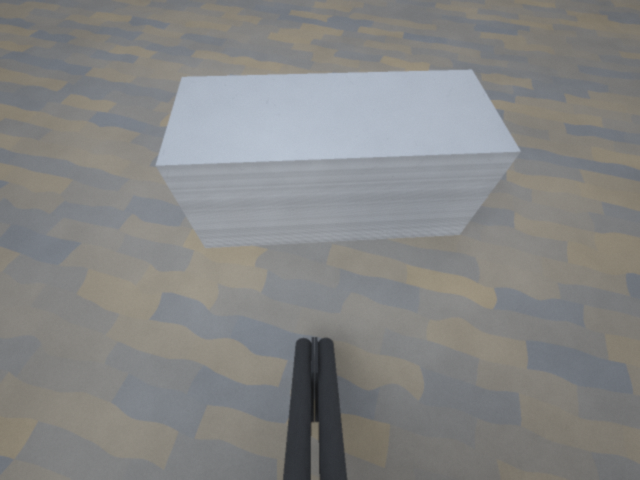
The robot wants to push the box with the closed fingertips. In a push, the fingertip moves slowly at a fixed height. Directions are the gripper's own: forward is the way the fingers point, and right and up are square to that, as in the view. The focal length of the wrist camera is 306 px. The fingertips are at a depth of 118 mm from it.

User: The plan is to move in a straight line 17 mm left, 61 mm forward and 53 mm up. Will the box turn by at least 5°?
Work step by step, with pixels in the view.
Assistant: The push goes from (314, 360) to (282, 196).
In the view, it goes mostly up.
The center of mass is at (332, 162). Projected to the push's height, it's at (331, 188).
The push's line passes left of the center of mass.
Pushing up, left of the center of mass, turns it clockwise.
Answer: Yes
